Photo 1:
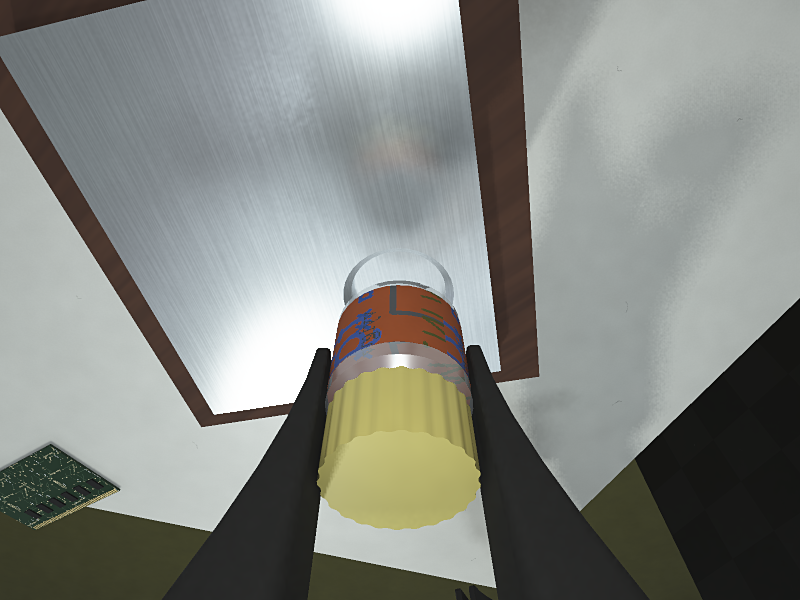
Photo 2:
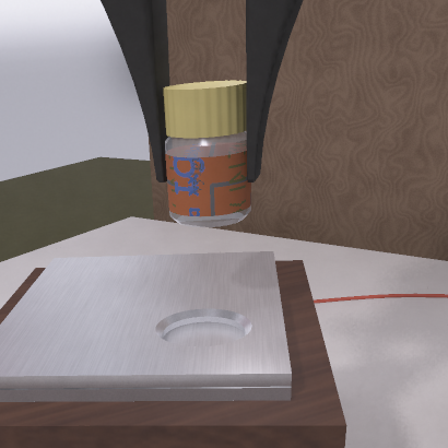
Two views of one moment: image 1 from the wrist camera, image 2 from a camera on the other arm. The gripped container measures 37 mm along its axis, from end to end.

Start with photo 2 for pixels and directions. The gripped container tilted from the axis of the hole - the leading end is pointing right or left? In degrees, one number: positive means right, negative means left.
0.6
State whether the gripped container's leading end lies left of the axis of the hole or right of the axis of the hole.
right
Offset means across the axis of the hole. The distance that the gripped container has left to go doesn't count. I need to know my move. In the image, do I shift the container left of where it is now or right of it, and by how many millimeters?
Left of it, 3 mm
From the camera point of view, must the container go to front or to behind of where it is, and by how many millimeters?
To front, 13 mm
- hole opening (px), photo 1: [398, 297]
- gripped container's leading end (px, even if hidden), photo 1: [399, 325]
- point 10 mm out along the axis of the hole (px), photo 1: [398, 319]
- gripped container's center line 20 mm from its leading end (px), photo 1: [399, 398]
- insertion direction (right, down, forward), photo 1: [-0.01, -0.56, 0.83]
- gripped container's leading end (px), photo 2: [210, 218]
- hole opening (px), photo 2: [203, 326]
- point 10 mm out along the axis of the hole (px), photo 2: [202, 295]
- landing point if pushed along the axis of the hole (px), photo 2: [213, 310]
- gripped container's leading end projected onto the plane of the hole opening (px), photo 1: [398, 254]
